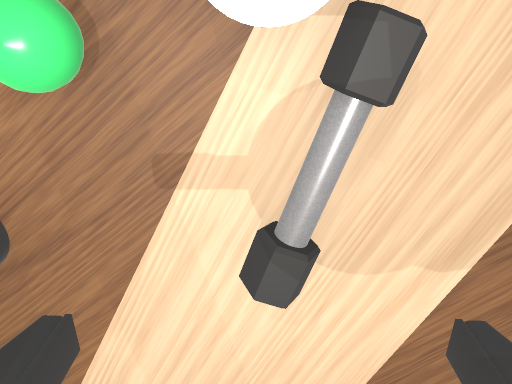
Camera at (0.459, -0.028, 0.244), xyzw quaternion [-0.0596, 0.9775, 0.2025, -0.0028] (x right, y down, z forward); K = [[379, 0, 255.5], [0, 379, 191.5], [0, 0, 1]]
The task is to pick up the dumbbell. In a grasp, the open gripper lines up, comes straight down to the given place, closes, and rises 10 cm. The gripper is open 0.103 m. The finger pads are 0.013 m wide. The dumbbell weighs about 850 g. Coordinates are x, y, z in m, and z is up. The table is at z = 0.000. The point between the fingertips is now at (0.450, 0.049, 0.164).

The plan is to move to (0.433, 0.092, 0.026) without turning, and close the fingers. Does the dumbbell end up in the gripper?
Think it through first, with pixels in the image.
Open fingertips: (201, 230) and (359, 232)
Their height above the table: 0.026 m
Way in: clear.
The fingers overlap it by 0.012 m from their tips.
They meet a corner or a slope.
That's too steep for friction to hold.
Answer: No
